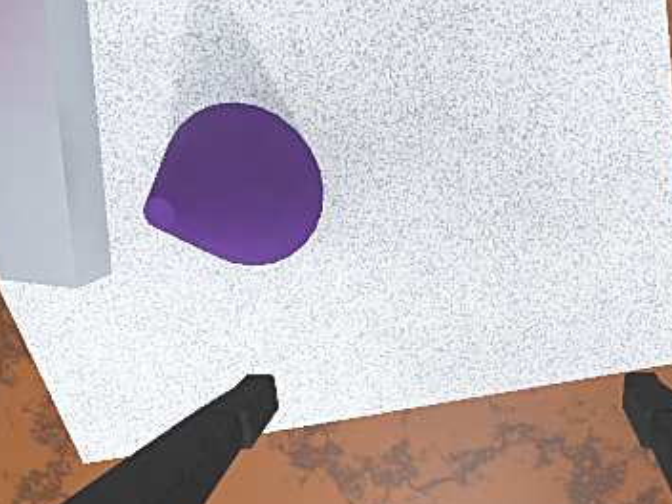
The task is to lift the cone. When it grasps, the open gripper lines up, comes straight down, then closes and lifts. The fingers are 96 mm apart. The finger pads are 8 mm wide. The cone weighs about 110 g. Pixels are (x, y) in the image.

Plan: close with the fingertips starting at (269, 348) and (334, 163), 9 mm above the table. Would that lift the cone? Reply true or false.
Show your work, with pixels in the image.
Way in: clear.
The fingers overlap it by 1 mm from their tips.
They only catch its edge, so the first finger pushes it aside.
Answer: false
